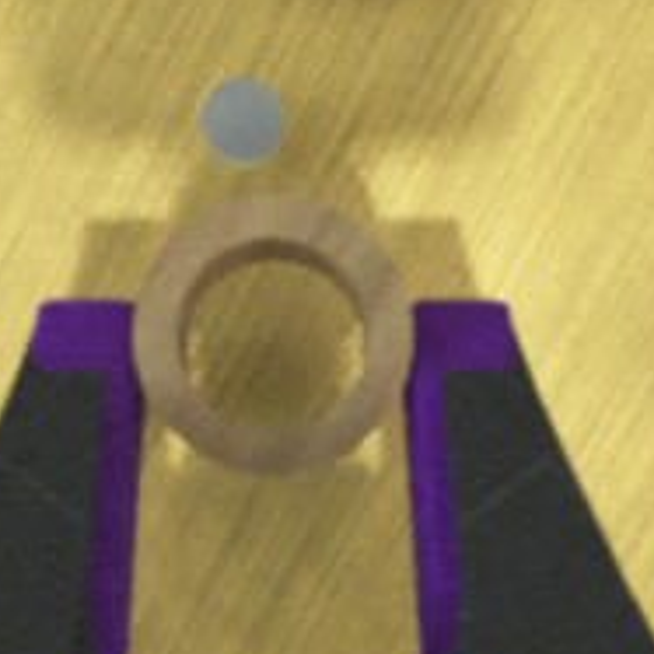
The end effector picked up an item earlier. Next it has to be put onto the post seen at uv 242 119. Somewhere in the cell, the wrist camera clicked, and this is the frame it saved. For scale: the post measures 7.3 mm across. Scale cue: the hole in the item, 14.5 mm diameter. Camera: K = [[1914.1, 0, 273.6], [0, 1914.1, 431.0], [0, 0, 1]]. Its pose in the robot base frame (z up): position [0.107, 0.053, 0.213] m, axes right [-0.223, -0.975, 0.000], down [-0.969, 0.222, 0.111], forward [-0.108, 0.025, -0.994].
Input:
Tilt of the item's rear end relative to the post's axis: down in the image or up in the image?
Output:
Up
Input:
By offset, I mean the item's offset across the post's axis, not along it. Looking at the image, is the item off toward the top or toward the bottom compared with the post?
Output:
It's off toward the bottom of the image.
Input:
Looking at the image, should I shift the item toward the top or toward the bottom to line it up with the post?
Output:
Shift it toward the top of the image.
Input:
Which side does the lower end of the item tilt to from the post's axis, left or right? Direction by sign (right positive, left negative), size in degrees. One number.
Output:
0.6
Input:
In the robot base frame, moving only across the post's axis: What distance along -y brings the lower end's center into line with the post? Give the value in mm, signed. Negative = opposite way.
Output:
1.5
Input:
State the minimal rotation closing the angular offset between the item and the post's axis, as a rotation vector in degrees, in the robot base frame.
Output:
[-1, -9, 0]
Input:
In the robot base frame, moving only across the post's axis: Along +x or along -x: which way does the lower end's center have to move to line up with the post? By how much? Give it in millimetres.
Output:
19.5 mm +x
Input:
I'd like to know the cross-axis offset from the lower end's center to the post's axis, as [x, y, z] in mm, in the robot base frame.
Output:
[19.5, -1.5, 0.0]
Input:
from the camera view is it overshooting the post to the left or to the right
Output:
to the right
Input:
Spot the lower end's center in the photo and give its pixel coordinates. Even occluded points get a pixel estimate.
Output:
[274, 348]
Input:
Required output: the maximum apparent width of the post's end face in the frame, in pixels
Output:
83
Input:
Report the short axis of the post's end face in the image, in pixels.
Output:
82
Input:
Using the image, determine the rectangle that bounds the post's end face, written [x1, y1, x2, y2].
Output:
[201, 77, 283, 160]
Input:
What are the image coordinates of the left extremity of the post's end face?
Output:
[201, 119]
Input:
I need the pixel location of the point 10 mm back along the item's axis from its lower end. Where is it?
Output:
[273, 337]
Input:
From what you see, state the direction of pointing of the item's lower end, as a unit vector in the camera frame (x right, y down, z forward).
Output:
[0.01, 0.05, 1.00]
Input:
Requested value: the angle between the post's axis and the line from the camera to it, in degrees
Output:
3.0
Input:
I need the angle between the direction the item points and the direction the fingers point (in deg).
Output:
47.6
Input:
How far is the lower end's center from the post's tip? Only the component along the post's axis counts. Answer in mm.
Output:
Unclear from nearly end-on: probably 10 to 28 mm. A look from the side would settle it.
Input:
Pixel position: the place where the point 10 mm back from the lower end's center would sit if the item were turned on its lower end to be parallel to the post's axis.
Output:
[274, 357]
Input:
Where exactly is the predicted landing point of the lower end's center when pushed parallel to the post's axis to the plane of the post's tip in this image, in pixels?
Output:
[274, 337]
